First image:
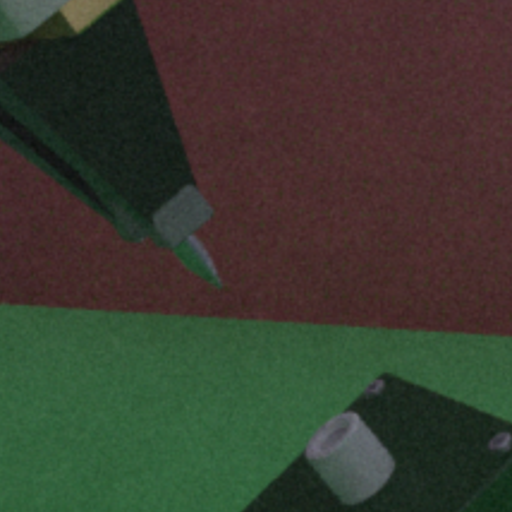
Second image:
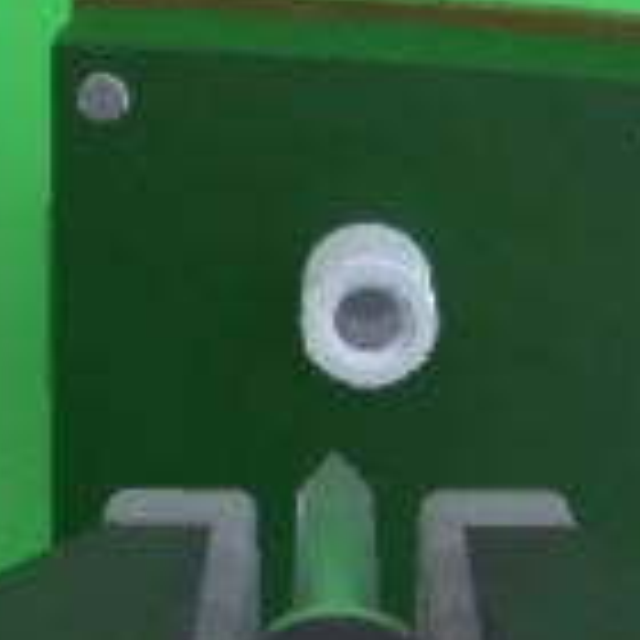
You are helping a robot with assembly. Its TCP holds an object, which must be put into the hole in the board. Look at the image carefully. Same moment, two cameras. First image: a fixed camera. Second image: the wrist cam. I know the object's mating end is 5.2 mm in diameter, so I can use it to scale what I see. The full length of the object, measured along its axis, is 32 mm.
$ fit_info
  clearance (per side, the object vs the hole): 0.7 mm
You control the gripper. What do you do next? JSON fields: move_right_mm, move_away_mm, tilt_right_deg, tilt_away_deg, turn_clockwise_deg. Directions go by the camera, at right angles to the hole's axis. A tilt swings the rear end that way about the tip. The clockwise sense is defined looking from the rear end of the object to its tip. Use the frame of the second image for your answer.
{"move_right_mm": 3.0, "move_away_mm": 2.6, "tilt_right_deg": 0, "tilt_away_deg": -1, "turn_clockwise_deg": 0}
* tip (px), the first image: (221, 288)
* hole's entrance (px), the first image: (330, 435)
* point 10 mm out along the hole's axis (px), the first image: (299, 397)
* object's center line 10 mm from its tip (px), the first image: (189, 249)
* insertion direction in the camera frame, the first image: [0.62, 0.77, 0.18]
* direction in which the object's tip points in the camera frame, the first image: [0.62, 0.76, 0.19]
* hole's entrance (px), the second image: (368, 324)
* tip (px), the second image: (334, 456)
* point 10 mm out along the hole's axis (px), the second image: (370, 362)
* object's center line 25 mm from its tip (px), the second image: (336, 634)
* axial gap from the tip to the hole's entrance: 35.6 mm
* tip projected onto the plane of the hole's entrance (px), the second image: (336, 299)
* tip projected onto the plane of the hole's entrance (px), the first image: (332, 423)
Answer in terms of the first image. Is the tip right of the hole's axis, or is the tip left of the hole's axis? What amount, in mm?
right, 1.7 mm
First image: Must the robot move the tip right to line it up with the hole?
no
